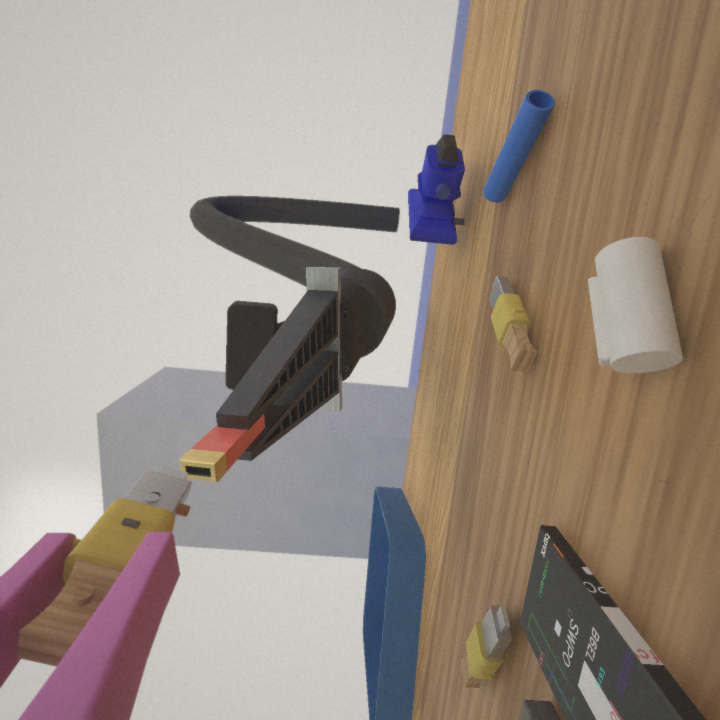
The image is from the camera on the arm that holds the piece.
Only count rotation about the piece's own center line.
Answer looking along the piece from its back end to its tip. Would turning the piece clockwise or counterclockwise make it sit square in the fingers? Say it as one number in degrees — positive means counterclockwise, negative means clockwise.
18.8
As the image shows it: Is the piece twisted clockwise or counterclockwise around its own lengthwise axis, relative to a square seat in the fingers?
Clockwise
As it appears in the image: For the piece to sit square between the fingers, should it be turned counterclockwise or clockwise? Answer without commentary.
Counterclockwise
